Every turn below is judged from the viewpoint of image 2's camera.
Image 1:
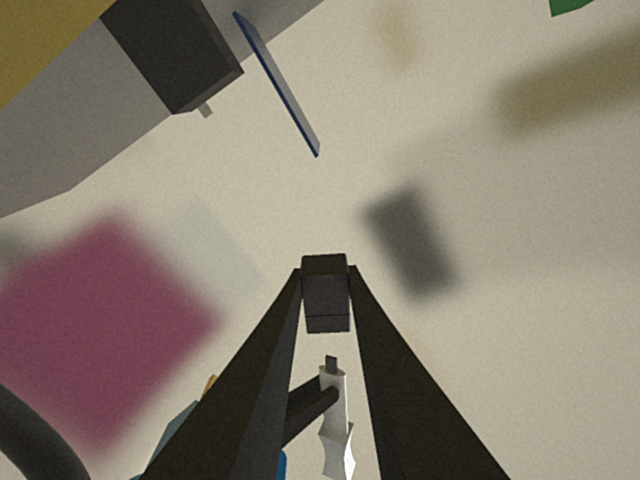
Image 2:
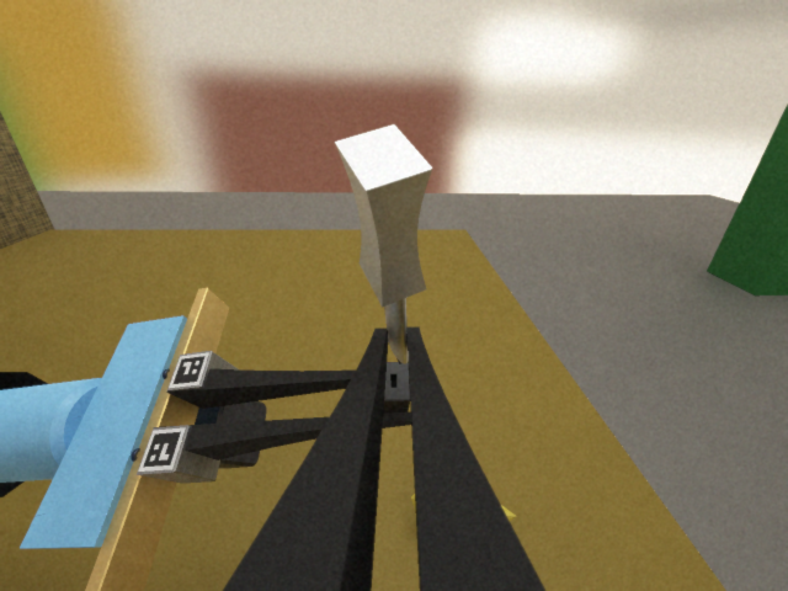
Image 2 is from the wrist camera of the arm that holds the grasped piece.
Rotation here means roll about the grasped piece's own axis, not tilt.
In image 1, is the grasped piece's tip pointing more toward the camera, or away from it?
toward
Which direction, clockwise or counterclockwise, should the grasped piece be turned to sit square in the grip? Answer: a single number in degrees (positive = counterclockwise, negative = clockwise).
-23
